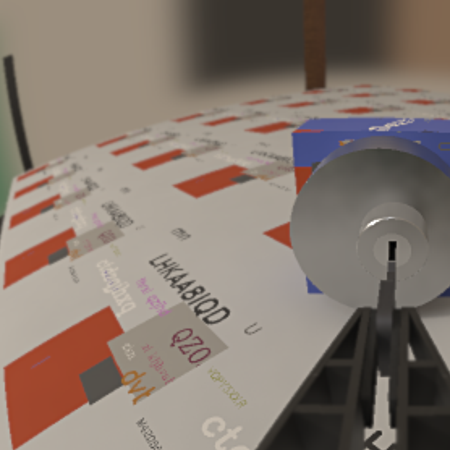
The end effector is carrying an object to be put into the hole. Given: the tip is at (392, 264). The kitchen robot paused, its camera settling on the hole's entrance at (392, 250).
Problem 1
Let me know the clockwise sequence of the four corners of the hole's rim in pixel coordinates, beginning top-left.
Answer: (388, 241), (396, 241), (396, 260), (388, 260)
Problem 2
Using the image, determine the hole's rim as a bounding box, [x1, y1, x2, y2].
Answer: [388, 241, 396, 260]
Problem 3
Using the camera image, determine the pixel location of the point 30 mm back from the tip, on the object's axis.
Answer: (387, 332)
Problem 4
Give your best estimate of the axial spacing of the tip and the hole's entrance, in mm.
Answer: 22.1 mm
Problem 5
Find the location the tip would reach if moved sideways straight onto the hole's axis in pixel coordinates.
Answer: (389, 286)
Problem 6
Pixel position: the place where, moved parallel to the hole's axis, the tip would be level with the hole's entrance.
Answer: (395, 230)
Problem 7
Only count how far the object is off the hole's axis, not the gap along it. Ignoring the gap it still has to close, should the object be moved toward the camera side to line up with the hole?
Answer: No
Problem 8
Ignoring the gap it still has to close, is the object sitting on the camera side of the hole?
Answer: Yes
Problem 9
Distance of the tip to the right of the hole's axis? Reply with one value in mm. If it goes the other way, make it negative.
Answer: 0.4
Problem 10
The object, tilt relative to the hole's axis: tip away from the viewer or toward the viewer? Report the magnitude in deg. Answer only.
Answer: 0°
